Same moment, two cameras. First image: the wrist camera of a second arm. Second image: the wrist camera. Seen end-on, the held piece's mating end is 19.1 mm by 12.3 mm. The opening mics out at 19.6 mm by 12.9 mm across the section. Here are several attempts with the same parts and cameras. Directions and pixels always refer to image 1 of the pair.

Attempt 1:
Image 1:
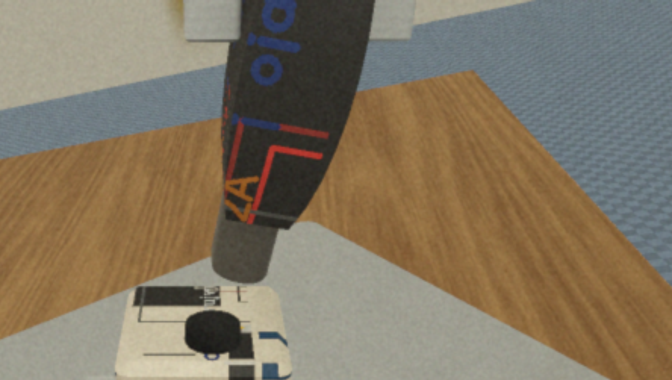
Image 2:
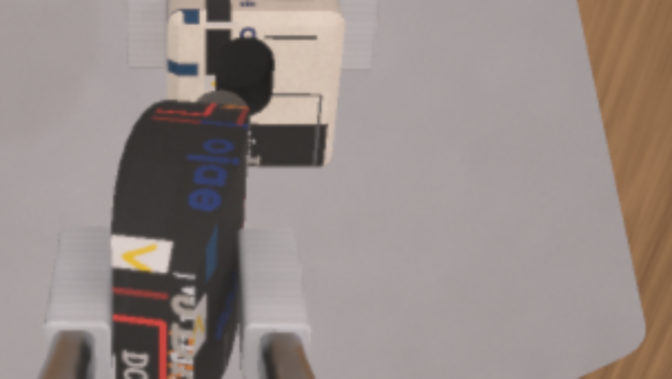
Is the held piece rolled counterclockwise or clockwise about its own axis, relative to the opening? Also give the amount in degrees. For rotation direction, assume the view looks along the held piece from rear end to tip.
0 degrees

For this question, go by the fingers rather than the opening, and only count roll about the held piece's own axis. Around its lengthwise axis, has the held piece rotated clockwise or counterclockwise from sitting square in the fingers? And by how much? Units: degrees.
0 degrees

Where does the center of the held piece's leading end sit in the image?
(237, 263)

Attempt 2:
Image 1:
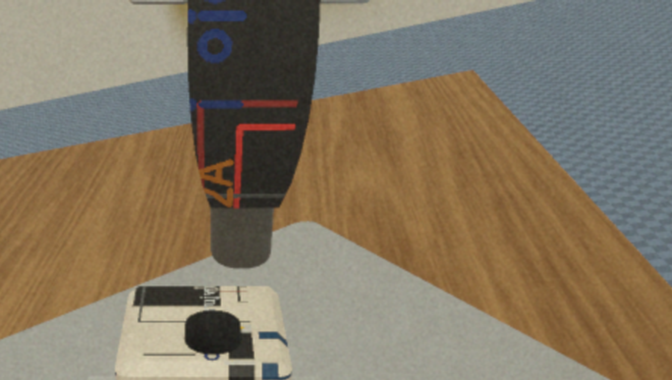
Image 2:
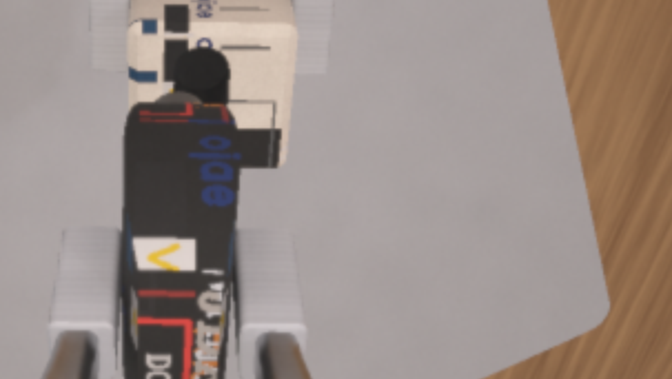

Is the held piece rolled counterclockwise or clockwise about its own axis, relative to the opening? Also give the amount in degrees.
1 degree clockwise

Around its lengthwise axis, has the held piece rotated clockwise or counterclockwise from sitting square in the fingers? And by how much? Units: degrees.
1 degree clockwise

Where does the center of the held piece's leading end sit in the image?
(240, 246)

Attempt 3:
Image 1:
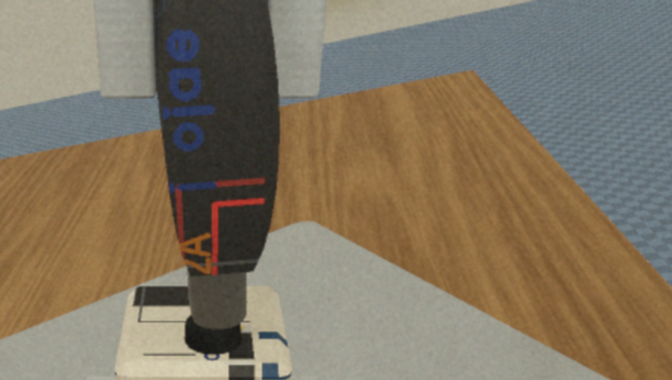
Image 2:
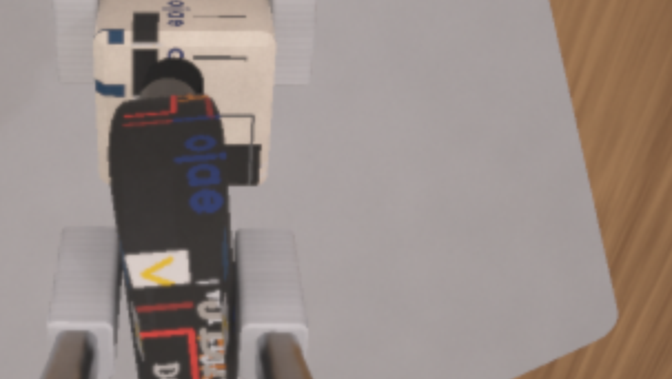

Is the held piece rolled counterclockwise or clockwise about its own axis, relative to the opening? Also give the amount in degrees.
5 degrees counterclockwise

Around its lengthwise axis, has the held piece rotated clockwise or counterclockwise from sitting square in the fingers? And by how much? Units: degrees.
5 degrees counterclockwise

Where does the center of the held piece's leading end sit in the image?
(217, 308)

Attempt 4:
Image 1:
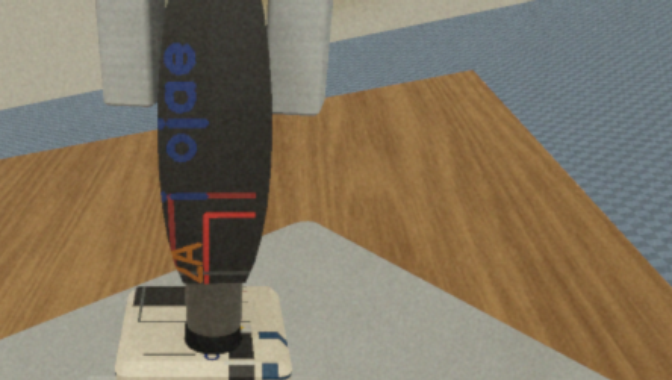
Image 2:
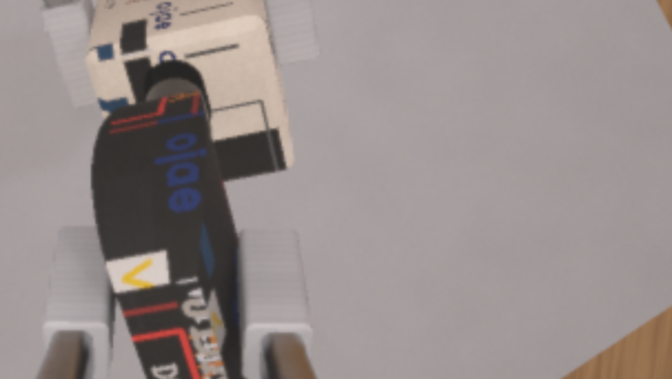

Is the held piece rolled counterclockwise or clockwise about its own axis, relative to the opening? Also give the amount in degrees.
0 degrees

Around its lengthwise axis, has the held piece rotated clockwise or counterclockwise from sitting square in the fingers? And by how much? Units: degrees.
14 degrees counterclockwise

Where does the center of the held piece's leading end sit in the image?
(213, 315)

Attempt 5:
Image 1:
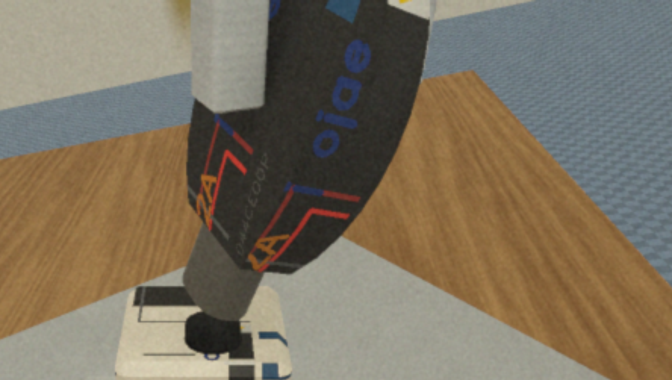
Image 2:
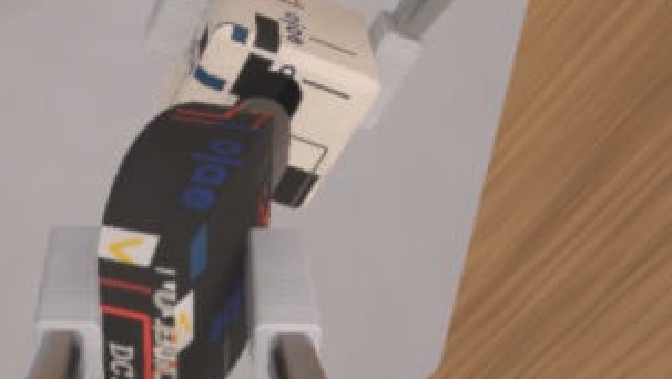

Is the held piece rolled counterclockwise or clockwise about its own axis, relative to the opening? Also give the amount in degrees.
24 degrees counterclockwise

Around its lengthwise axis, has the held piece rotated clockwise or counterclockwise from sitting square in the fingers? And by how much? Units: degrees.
1 degree counterclockwise

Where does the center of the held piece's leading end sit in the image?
(212, 297)

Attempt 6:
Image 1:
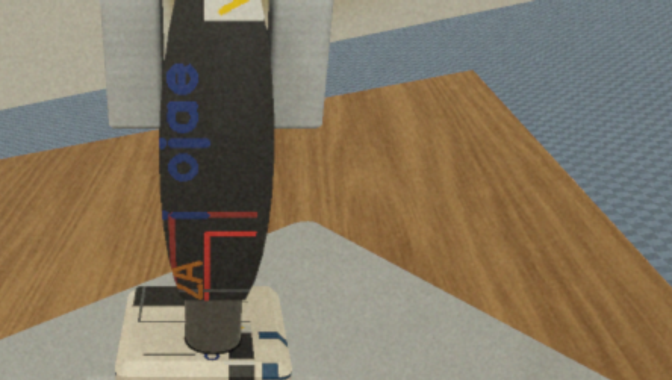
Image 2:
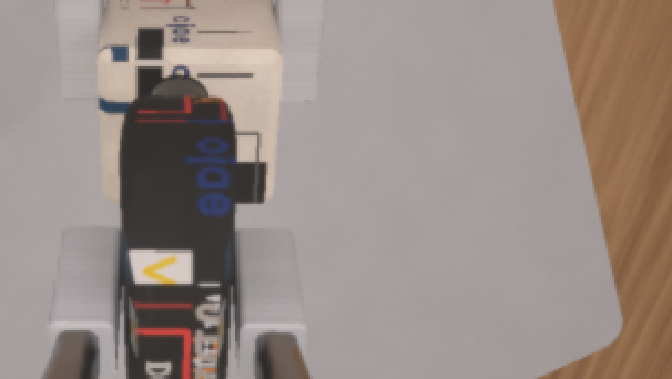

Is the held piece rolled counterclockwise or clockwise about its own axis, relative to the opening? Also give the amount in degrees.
0 degrees

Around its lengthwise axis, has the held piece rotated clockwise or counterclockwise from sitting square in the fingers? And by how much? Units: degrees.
0 degrees

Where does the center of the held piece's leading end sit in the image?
(212, 330)
